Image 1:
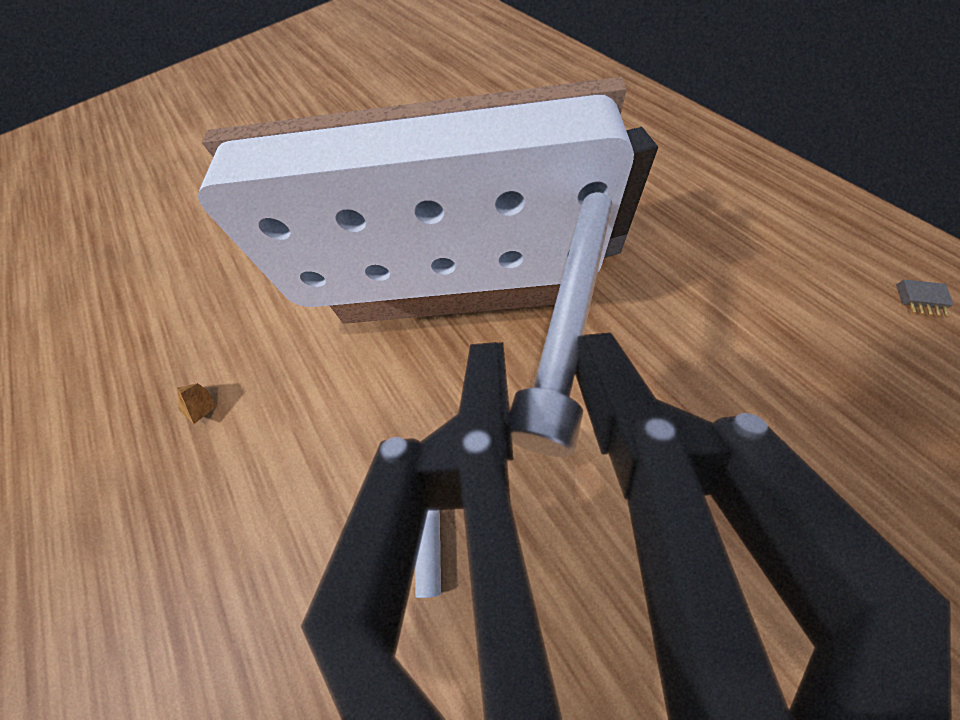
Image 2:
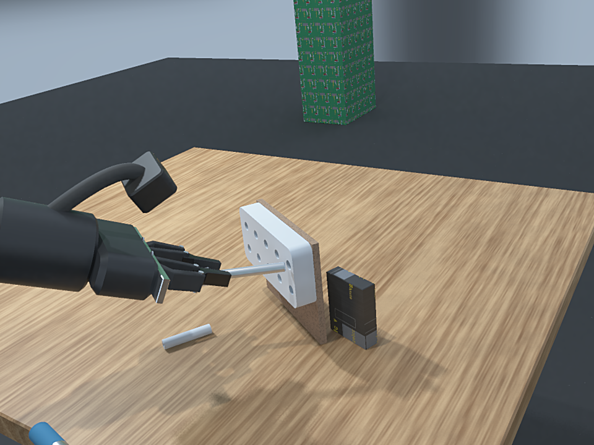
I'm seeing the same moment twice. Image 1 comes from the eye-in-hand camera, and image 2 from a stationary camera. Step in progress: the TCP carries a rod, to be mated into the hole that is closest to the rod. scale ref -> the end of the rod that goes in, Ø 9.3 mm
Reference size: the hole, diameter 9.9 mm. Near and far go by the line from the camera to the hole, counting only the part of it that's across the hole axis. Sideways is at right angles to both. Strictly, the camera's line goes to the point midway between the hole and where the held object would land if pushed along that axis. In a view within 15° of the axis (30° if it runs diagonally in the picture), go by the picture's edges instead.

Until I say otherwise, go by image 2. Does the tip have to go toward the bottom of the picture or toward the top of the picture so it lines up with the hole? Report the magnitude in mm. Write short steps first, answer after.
Tip at (285, 266), hole at (288, 265)
Gap along the axis ≈ 3.8 mm
Pushed straight in, it lands at (288, 265)
Its miss has a component of 0.6 px toward the bottom of the picture
Scale that way ≈ 1.06 px/mm
Offset = 0.6 / 1.06 = 0.6 mm
Answer: up, 0.6 mm
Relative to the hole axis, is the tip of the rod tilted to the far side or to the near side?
near side
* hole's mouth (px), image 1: (592, 194)
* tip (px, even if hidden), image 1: (597, 202)
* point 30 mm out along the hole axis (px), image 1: (611, 265)
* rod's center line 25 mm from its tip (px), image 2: (258, 270)
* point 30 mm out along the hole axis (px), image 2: (259, 274)
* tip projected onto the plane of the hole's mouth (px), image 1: (595, 194)
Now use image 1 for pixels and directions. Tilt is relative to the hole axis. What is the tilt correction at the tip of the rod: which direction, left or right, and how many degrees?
Left, 19°
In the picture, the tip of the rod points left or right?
right
